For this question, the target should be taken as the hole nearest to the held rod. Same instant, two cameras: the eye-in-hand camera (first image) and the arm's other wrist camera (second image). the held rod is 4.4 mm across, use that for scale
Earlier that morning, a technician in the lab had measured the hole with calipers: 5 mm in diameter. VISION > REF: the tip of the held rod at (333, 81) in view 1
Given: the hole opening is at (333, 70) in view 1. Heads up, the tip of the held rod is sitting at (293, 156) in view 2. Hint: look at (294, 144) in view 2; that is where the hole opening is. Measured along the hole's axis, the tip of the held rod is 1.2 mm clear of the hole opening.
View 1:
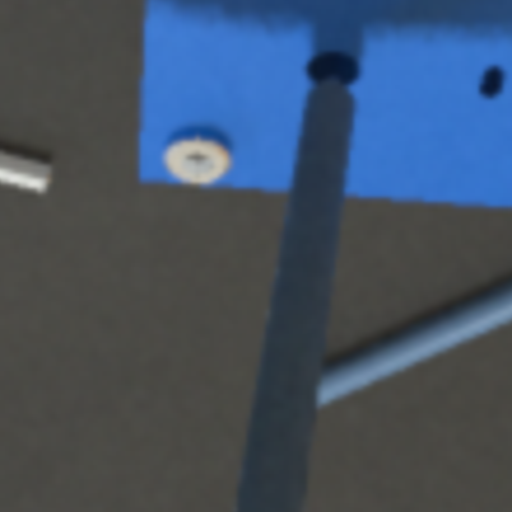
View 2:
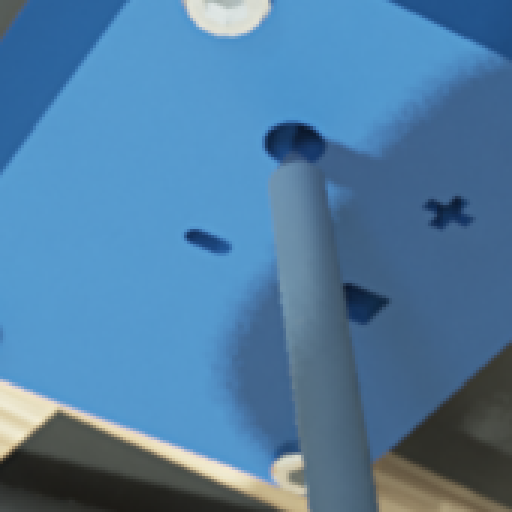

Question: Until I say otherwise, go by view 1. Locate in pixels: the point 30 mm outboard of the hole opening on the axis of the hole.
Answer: (339, 391)

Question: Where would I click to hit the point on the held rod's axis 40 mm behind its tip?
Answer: (272, 490)

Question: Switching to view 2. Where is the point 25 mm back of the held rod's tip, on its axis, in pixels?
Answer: (333, 436)

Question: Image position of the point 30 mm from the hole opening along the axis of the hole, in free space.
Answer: (253, 501)

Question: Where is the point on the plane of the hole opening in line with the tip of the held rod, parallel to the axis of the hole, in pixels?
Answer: (294, 144)

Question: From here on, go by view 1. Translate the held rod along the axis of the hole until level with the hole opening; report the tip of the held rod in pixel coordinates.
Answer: (333, 70)

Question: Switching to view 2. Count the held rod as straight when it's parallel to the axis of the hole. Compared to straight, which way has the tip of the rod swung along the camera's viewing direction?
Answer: Away from the camera

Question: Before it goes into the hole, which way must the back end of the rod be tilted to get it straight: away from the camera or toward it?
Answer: The back end must be tilted 3.2° away from the camera.

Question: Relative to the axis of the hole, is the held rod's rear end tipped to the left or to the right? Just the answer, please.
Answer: Right

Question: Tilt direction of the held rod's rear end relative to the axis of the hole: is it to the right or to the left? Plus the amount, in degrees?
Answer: Right, 10.8°

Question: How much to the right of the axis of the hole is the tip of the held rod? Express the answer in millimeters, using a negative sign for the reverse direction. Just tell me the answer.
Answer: 0.0

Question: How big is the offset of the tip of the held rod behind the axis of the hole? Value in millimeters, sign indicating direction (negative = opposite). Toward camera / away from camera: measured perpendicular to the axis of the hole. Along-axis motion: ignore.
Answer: 0.0

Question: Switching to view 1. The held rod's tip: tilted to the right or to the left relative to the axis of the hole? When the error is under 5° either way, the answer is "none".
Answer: Right

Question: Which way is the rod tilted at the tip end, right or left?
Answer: Right
